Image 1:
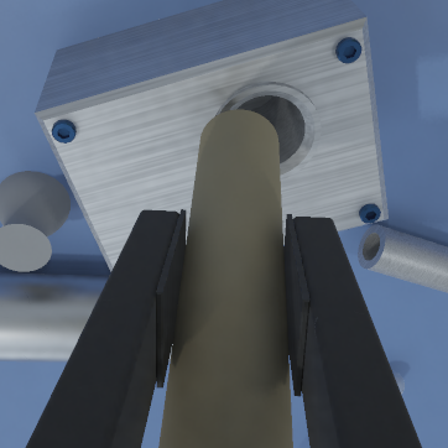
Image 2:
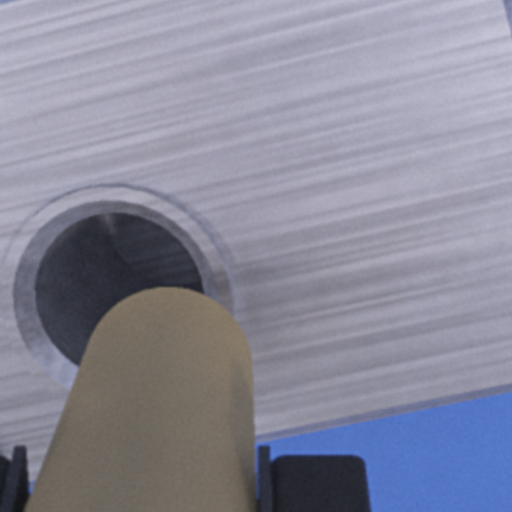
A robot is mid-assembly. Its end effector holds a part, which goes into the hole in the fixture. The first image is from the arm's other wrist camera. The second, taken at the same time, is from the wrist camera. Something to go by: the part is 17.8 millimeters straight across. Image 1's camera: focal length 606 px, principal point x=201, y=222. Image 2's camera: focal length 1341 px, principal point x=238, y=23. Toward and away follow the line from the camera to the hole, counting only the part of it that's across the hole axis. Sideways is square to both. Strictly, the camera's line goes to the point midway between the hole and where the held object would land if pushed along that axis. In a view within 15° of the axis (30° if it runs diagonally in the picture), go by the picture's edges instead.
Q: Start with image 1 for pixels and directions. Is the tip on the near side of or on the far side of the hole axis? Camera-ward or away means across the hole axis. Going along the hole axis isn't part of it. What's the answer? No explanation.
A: near side
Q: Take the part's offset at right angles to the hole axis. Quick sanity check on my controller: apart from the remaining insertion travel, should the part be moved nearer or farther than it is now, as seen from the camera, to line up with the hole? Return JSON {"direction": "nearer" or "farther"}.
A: {"direction": "farther"}
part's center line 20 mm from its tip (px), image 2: x=158, y=431
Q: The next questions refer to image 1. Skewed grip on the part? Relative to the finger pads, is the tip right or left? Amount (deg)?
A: 0°
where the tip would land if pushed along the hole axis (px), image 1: x=235, y=123
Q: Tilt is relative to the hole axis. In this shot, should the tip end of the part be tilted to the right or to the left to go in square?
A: It should be tilted to the left.
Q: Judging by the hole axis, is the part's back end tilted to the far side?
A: yes
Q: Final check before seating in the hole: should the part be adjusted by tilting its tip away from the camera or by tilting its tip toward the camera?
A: It should be adjusted by tilting its tip 2° away from the camera.
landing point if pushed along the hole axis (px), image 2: x=182, y=338
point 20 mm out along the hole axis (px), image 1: x=280, y=180
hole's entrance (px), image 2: x=115, y=303
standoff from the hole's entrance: 8 mm
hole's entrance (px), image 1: x=266, y=136
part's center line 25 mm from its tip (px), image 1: x=236, y=207
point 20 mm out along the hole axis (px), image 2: x=68, y=371
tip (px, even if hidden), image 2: x=169, y=364
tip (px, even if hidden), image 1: x=239, y=139
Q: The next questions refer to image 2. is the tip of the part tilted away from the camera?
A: yes
